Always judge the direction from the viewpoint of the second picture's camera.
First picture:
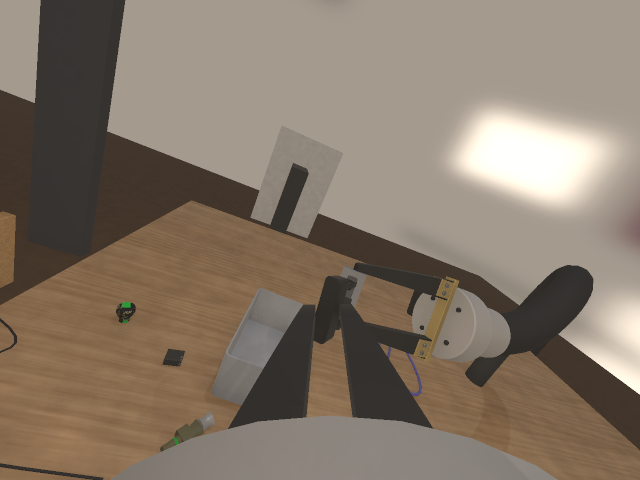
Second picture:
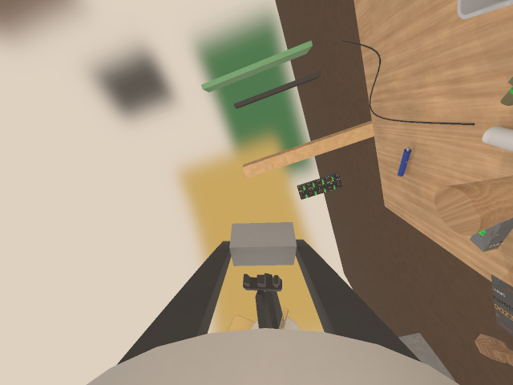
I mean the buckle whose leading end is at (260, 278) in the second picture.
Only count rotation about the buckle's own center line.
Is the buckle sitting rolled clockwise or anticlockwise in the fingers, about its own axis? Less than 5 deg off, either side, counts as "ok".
anticlockwise
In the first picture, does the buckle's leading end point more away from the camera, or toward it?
away
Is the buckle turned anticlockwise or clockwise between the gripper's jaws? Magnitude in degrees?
19 deg anticlockwise
